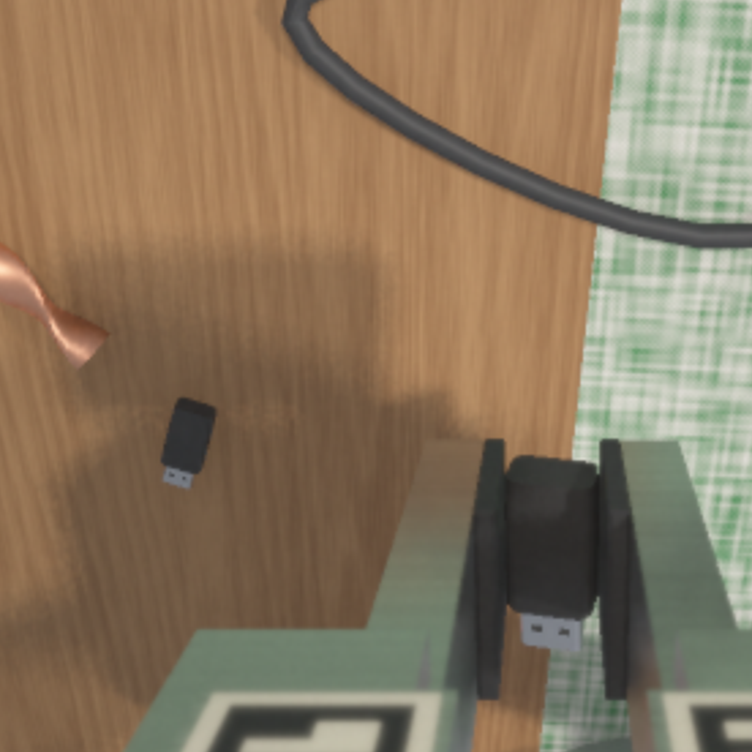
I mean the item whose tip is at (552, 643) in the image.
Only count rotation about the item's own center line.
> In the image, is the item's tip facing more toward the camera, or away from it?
away
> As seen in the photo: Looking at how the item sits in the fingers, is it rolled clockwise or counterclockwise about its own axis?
clockwise
